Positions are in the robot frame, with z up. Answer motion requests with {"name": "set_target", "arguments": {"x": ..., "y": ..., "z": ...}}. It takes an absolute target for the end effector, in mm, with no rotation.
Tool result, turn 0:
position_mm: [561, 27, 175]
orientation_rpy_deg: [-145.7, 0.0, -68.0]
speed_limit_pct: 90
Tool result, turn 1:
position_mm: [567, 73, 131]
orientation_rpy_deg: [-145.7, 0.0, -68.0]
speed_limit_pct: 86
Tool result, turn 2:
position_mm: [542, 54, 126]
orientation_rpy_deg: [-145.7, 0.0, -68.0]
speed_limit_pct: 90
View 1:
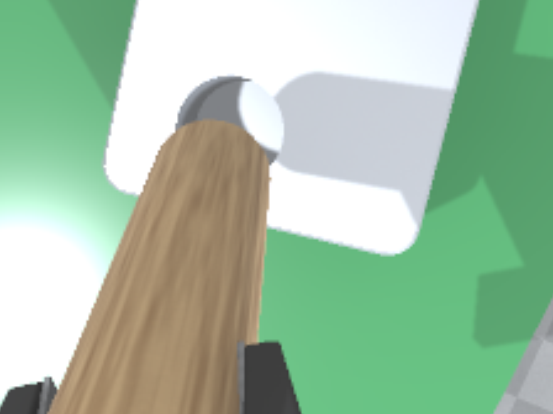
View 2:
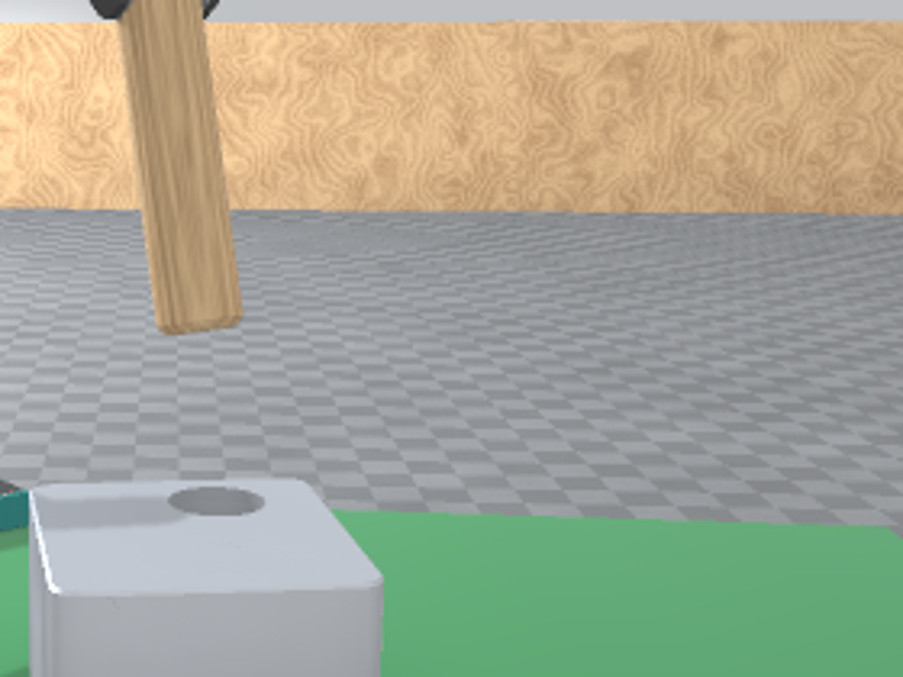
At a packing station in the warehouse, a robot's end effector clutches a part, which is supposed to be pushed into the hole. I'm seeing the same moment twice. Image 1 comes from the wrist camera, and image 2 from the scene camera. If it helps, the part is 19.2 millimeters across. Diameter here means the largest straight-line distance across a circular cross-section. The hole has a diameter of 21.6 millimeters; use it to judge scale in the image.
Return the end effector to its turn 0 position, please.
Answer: {"name": "set_target", "arguments": {"x": 561, "y": 27, "z": 175}}
